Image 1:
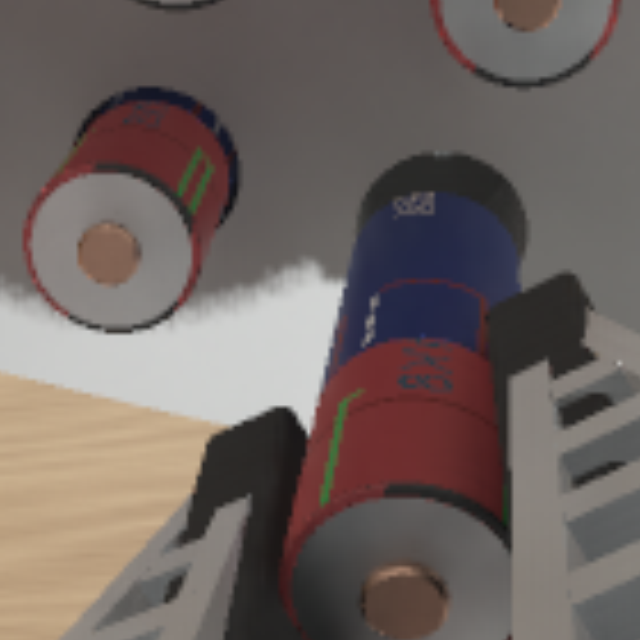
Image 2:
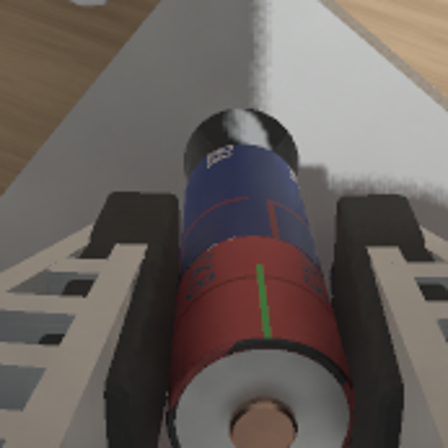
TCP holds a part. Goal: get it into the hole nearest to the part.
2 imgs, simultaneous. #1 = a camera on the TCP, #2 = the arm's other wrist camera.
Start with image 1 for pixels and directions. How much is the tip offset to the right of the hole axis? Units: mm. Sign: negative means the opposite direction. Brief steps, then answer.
Tip at (434, 269), hole at (441, 234)
Gap along the axis ≈ 11.1 mm
Pushed straight in, it lands at (433, 228)
Its miss has a component of 7.9 px to the left
Scale that way ≈ 10.97 px/mm
Offset = 7.9 / 10.97 = 0.7 mm
Answer: -0.7

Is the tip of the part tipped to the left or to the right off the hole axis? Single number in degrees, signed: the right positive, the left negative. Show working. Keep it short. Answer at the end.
Tip at (434, 269)
50 mm back along its center line: (405, 594)
If it were straight, that would be at (445, 575)
The difference has a component of 41.0 px to the left
At about 18.03 px/mm, that's 41.0 / 18.03 = 2.3 mm
Its tail end leans asin(2.3 / 50) = 3° that way, so its tip points to the right
Answer: 3
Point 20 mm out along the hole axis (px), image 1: (445, 315)
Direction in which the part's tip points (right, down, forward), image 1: [0.02, -0.18, 0.98]
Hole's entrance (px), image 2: (241, 163)
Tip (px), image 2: (242, 197)
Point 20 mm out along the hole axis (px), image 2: (237, 216)
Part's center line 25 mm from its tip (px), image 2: (250, 282)
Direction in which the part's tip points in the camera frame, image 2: [0.00, -0.17, 0.99]
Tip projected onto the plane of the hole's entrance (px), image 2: (244, 170)

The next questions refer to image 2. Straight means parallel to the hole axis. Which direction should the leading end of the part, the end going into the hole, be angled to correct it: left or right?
right
